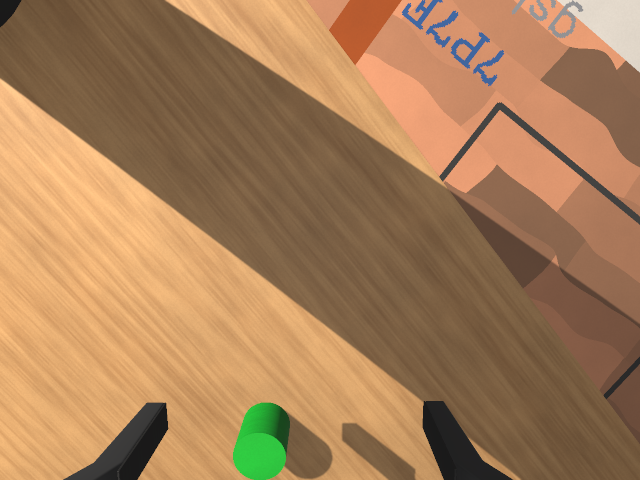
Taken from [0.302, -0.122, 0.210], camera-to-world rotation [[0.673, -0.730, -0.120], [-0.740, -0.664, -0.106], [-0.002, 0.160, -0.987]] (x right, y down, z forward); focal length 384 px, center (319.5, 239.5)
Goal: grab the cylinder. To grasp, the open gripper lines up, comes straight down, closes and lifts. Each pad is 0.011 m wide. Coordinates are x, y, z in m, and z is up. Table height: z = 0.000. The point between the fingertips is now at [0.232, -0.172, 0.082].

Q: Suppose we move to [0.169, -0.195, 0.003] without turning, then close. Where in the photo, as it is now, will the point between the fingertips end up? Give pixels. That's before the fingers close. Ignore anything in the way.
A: [261, 429]

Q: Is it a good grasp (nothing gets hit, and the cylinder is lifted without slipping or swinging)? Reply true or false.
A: true

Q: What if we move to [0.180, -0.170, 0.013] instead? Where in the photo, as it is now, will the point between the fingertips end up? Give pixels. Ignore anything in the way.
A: [237, 400]
